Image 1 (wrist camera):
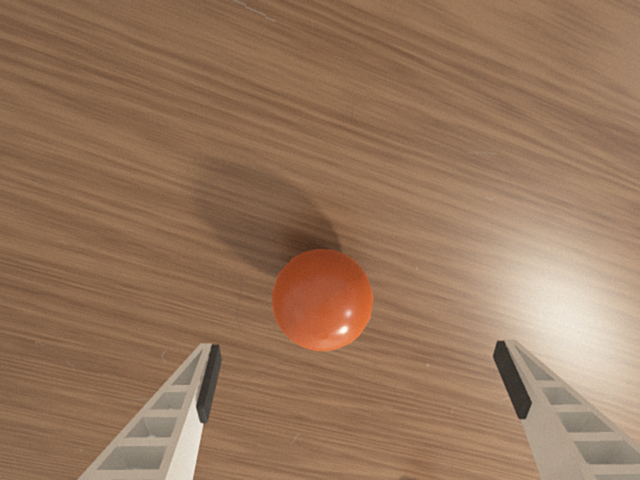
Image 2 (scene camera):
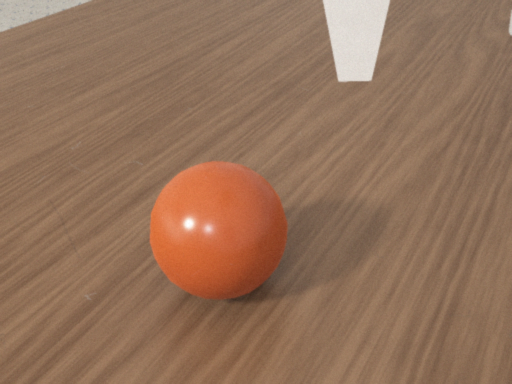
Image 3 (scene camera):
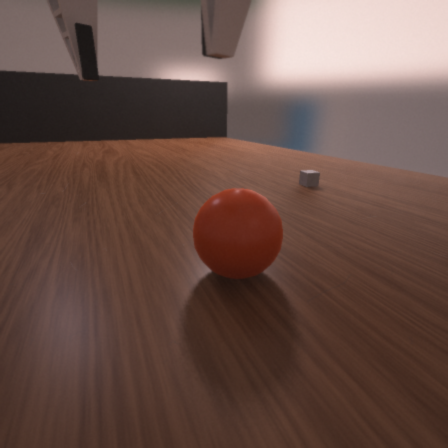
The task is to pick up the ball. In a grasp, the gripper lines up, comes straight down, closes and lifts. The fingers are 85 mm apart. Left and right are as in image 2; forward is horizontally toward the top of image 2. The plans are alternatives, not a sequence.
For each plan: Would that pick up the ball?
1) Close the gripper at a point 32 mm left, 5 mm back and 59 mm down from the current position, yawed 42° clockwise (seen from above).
No
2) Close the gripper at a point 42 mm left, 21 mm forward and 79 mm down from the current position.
Yes
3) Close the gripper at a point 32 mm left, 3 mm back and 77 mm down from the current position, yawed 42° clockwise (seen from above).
No
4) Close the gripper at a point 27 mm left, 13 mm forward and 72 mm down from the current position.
No
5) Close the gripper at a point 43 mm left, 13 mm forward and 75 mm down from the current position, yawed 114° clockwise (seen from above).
Yes
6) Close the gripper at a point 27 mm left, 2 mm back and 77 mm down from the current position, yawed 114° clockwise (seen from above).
No
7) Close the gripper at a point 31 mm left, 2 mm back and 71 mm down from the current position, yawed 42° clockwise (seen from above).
No
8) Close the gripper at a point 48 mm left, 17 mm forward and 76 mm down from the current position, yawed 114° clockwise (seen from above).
Yes
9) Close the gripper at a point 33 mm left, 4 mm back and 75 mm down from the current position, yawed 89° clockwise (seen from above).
No
